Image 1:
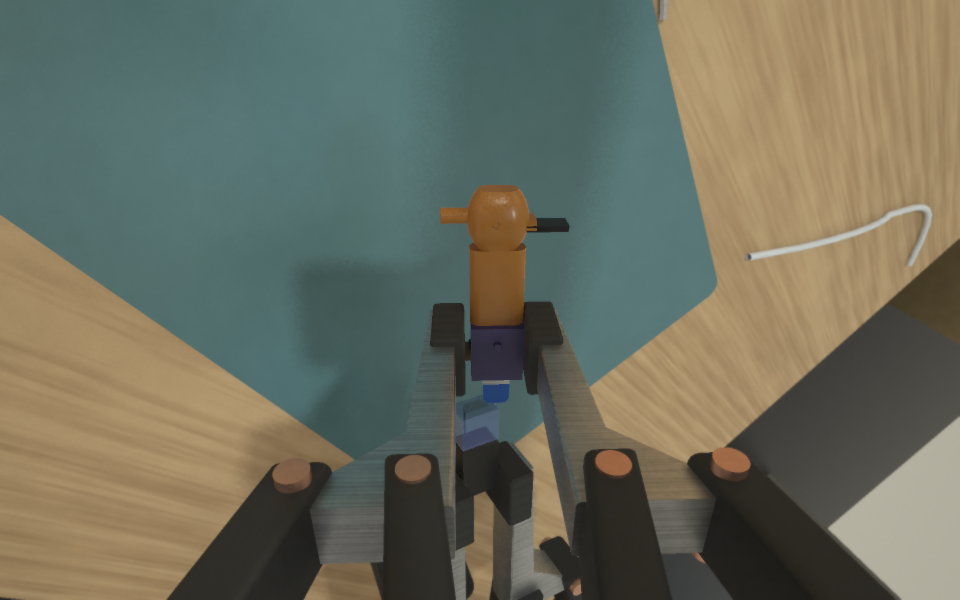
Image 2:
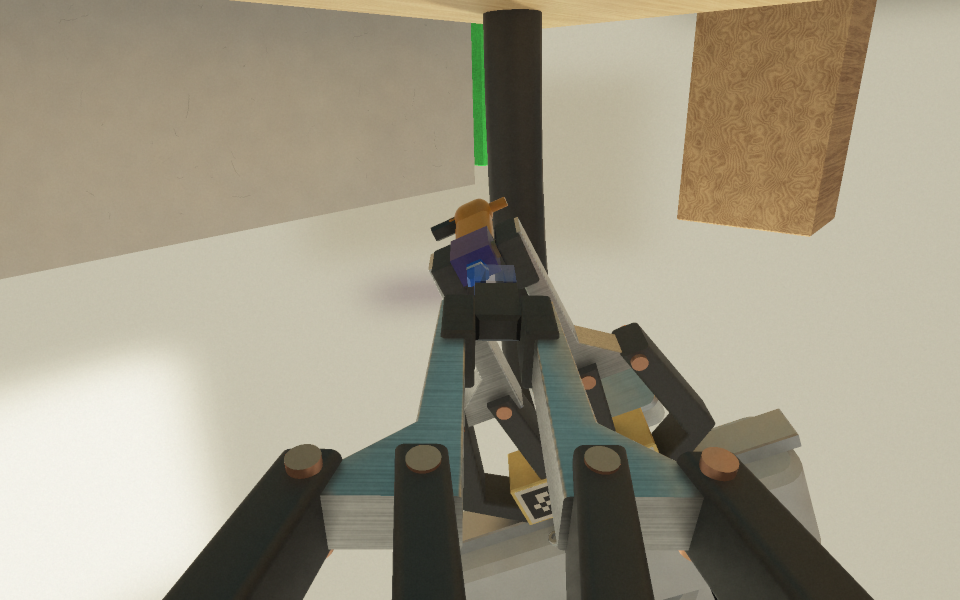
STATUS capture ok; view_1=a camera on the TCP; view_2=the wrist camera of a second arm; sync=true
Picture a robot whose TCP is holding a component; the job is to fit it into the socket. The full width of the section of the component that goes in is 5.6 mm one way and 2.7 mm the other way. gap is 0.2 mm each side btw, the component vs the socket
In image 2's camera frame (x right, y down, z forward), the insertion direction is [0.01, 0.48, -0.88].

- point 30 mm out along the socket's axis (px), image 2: (490, 228)
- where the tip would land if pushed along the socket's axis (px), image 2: (476, 283)

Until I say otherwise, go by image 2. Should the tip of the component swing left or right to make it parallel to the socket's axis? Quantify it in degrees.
left, 1°

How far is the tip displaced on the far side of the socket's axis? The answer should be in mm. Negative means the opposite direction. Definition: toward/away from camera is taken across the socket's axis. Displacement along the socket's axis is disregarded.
2

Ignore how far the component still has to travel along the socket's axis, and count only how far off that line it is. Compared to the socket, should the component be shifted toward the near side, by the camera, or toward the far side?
Toward the near side, 2 mm.
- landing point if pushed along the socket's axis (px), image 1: (495, 405)
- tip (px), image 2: (476, 281)
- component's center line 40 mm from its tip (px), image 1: (497, 221)
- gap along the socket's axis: 1 mm
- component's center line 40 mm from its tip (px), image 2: (473, 217)

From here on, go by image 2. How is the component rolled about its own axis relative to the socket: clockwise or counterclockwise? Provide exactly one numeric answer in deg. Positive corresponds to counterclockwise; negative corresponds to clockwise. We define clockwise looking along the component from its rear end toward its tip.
-26

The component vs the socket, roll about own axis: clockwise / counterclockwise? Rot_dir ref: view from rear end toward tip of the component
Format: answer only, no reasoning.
clockwise
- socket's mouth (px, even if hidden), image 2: (493, 275)
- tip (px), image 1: (495, 400)
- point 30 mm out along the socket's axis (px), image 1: (473, 280)
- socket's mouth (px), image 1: (474, 405)
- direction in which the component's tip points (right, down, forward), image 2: [0.03, 0.50, -0.87]

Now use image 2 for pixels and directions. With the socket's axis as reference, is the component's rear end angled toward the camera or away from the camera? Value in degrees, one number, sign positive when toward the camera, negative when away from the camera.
2

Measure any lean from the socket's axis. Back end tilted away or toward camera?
toward

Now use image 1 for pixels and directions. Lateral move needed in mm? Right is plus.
-4 mm

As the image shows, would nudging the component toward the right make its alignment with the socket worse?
Yes
